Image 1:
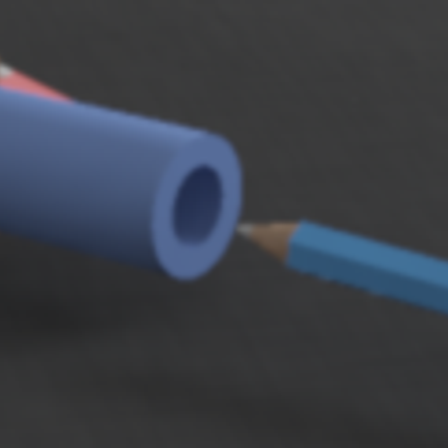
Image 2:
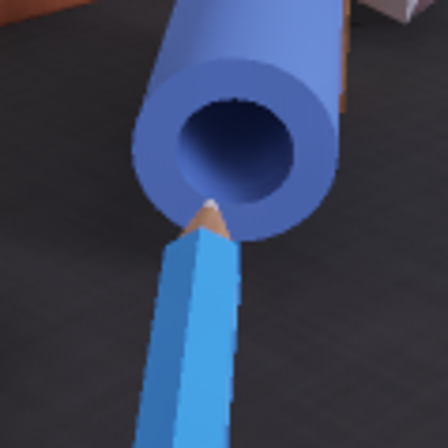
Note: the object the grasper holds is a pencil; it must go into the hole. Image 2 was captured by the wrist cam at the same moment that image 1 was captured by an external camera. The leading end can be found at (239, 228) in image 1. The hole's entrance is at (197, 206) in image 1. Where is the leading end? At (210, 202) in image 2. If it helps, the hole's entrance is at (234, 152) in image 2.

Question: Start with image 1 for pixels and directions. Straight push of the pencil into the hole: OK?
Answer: Not yet. Tilt the pencil's rear end 2 degrees to the near side, pivoting on its leading end. Move the pencil 2 mm toward the top of the picture. Then guide it straight in.
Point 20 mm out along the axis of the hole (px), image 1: (303, 232)
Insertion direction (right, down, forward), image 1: [-0.83, -0.06, 0.55]
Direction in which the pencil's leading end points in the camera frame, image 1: [-0.84, -0.11, 0.53]
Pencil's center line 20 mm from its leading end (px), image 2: (196, 313)
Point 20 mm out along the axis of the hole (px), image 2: (219, 243)
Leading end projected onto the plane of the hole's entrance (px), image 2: (218, 161)
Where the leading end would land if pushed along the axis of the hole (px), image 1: (190, 216)
